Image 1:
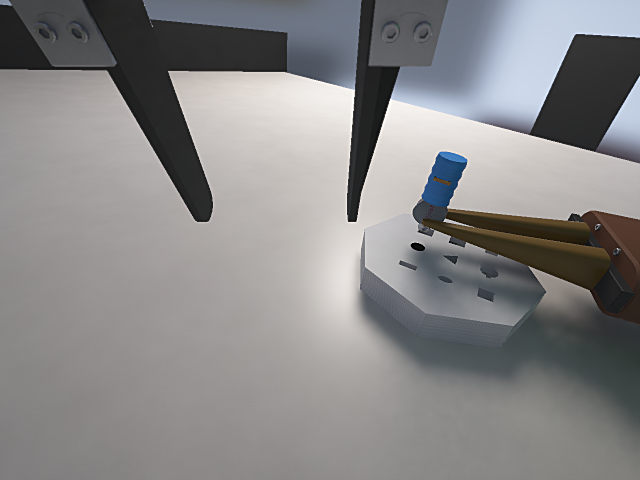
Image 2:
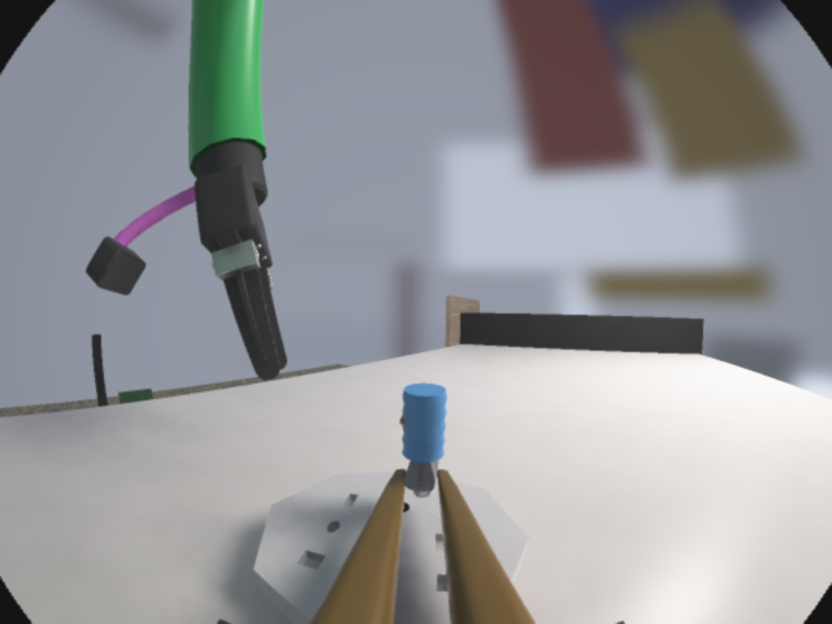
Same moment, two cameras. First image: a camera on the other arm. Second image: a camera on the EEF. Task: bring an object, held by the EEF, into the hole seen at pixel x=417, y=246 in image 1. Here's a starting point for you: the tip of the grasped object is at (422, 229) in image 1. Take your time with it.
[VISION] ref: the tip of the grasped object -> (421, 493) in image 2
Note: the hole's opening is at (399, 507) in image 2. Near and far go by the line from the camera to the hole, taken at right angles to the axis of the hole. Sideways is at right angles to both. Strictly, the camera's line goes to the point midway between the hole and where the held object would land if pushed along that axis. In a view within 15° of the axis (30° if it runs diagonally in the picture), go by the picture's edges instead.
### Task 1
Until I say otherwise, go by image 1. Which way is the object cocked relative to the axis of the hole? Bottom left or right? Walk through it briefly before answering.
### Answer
Bottom at (422, 229)
50 mm back along its center line: (446, 173)
If it were straight, that would be at (441, 172)
The difference has a component of 5.3 px right
At about 1.42 px/mm, that's 5.3 / 1.42 = 3.7 mm
Its back end leans asin(3.7 / 50) = 4° that way, so its bottom points left
Answer: Left
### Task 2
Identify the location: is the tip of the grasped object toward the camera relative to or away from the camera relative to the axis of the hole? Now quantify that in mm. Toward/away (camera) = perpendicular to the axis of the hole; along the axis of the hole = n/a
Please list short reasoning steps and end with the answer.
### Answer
Image 1: bottom at (422, 229), hole at (417, 246)
Image 2: bottom at (421, 493), hole at (399, 507)
Let g be the gap along the axis, d the offset away from image 1's camera, and s the offset to the right in image 1
s ≈ -0.4 mm
In image 1 it looks 15.3 mm out along the axis: 0.85 g + 0.53 d = 15.3
In image 2 it looks 12.5 mm across the axis (right is positive): 0.99 d - 0.11 s = 12.5
Solving: g = 10.2 mm, d = 12.6 mm
Answer: Away, 12.6 mm
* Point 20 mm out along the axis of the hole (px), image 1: (424, 226)
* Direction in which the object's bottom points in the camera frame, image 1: [-0.16, 0.80, 0.57]
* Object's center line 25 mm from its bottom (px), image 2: (423, 456)
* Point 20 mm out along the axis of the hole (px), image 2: (399, 478)
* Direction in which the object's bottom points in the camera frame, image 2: [-0.02, 0.99, 0.11]
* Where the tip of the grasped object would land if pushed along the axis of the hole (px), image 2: (421, 507)
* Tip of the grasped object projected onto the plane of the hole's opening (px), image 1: (419, 239)
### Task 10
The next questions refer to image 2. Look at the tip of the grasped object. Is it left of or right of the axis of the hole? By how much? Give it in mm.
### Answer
Right, 12.5 mm
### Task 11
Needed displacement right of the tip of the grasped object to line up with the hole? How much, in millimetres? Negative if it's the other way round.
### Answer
-12.5
